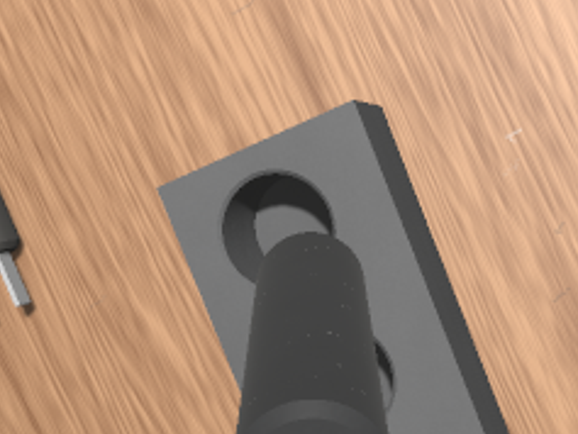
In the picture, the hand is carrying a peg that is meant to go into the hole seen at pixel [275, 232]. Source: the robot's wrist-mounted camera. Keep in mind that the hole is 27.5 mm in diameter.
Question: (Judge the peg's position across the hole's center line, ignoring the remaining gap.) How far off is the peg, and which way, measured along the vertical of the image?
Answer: 13 mm toward the bottom
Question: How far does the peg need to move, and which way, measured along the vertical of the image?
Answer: 13 mm toward the top
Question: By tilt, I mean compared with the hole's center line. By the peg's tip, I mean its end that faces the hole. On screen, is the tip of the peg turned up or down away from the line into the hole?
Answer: up
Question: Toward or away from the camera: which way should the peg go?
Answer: Away from the camera
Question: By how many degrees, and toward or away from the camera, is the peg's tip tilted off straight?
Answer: 11 degrees, away from the camera.
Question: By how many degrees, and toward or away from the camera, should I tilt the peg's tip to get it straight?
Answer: 11 degrees, toward the camera.
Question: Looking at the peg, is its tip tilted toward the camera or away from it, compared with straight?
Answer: away
